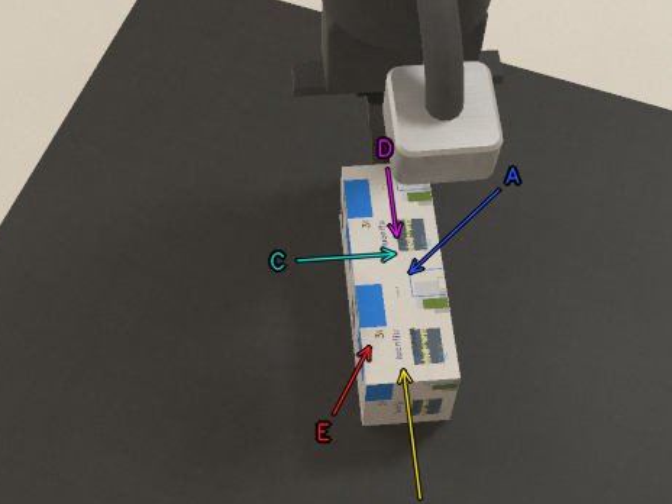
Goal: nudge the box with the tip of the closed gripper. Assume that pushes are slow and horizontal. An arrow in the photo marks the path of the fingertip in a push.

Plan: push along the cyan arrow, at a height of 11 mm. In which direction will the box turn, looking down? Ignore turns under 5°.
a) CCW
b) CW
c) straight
b
